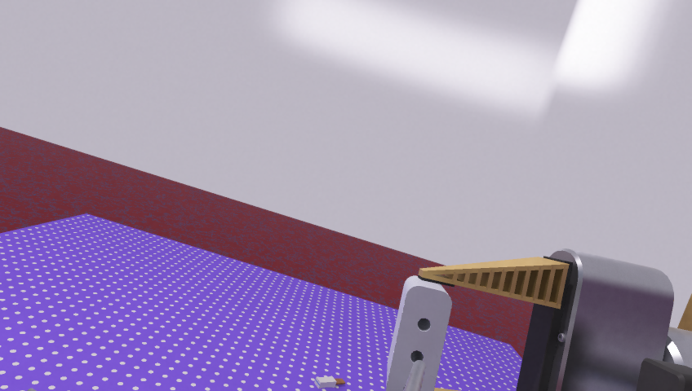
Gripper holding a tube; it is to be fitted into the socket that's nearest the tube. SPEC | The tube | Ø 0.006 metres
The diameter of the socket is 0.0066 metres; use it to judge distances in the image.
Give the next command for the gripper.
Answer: Swing the tube's tail end 7 deg right and 6 deg away from the camera, pivoting on its tip. Shift the tube 4 mm away from the camera. Then guide it straight in.
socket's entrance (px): [417, 357]
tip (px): [419, 366]
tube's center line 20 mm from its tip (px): [415, 378]
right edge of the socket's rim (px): [423, 356]
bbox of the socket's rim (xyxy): [410, 351, 423, 363]
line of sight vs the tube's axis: 14 deg
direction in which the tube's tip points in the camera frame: [0.24, 0.15, 0.96]
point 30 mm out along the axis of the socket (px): [420, 378]
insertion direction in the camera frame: [0.11, 0.06, 0.99]
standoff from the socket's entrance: 25 mm
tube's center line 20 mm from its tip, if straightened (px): [422, 383]
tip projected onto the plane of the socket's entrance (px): [416, 350]
